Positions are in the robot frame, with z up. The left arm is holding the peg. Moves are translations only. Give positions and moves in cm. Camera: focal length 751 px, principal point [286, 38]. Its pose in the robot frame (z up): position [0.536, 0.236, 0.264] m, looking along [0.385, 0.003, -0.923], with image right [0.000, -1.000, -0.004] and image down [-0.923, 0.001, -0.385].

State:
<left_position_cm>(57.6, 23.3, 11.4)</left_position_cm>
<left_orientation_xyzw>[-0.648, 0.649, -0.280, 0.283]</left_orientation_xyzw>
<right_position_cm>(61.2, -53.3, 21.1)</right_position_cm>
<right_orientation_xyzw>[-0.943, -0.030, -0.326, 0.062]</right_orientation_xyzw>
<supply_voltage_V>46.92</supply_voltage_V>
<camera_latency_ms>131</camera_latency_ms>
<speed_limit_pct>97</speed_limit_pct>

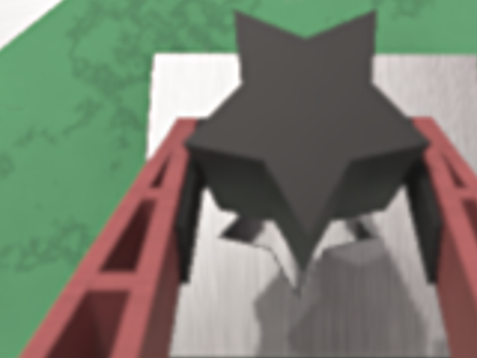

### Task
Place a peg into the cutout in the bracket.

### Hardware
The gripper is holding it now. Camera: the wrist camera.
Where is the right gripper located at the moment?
(61.2, -53.3, 21.1)
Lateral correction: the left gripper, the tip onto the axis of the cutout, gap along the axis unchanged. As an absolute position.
(57.7, 23.4, 11.4)
